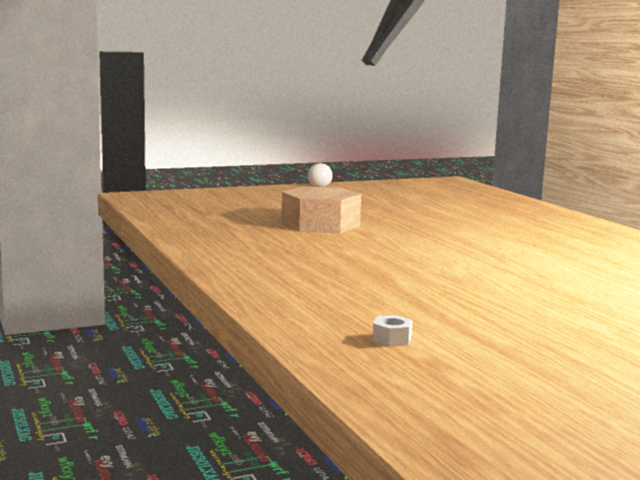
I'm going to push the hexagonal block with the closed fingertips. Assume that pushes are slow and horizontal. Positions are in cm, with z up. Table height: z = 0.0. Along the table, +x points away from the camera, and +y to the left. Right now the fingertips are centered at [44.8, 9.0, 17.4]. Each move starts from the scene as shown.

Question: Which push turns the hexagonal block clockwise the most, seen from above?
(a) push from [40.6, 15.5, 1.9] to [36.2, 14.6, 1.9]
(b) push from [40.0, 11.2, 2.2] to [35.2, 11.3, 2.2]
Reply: (b)

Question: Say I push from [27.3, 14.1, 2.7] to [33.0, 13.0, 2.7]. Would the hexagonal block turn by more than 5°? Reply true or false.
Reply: true

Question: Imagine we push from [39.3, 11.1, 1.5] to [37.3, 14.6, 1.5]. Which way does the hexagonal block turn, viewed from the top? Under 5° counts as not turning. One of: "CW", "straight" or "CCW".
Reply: CCW
